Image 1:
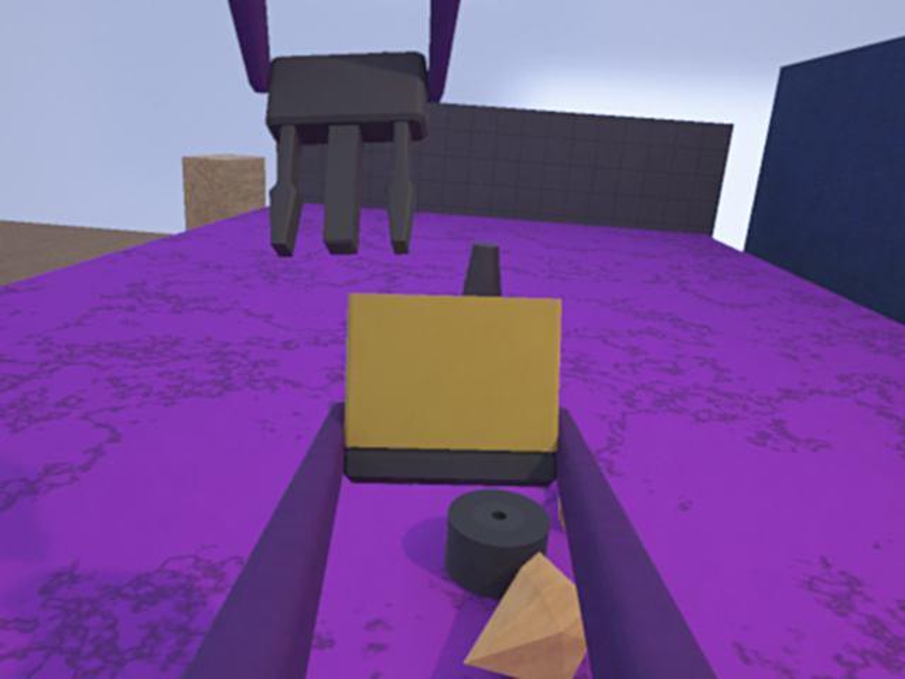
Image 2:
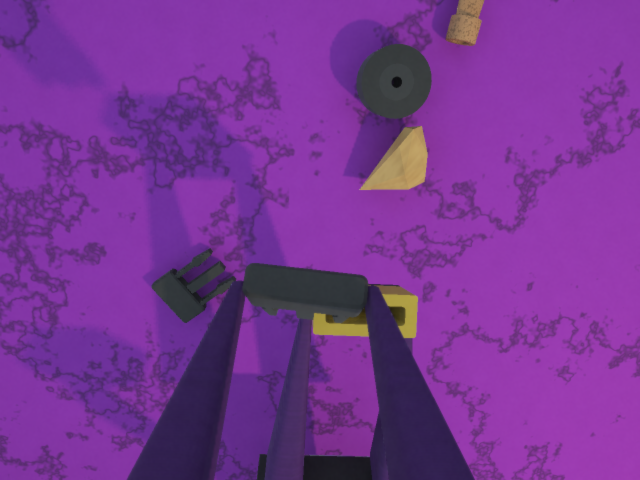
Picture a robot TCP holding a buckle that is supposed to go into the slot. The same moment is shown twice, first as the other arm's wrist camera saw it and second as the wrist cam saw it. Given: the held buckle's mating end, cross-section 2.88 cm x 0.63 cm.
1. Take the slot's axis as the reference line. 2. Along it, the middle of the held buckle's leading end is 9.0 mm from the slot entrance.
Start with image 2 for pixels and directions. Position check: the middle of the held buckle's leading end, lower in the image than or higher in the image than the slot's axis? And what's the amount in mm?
3.5 mm higher

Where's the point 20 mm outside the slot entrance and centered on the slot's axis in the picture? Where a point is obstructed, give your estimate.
(373, 326)

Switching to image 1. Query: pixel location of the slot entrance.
(454, 298)

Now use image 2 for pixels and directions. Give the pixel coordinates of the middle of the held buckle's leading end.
(306, 310)

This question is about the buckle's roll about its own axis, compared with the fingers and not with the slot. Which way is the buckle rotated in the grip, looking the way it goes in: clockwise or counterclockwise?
clockwise

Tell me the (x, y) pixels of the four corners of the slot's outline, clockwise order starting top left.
(326, 303), (405, 306), (404, 326), (325, 323)

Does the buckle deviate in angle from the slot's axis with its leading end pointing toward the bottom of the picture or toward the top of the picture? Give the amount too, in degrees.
19° down

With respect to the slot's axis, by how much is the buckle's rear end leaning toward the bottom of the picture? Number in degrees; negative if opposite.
-19

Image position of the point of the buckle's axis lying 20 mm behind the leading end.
(306, 300)

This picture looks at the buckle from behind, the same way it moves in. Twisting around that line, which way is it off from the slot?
Clockwise.

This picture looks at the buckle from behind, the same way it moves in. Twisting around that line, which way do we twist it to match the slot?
Counterclockwise.

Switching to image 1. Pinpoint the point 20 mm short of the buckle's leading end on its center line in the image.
(345, 159)

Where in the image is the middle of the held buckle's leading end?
(340, 249)

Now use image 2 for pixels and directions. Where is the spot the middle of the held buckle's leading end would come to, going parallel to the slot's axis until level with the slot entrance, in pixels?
(306, 306)

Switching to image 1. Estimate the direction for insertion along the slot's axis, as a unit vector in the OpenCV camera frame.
[-0.03, 1.00, 0.01]

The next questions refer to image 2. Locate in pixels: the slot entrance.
(365, 314)

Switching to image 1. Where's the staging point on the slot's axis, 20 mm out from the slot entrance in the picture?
(457, 193)

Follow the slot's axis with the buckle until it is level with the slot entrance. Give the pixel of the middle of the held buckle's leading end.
(339, 295)

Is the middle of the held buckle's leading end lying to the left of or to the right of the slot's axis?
Left
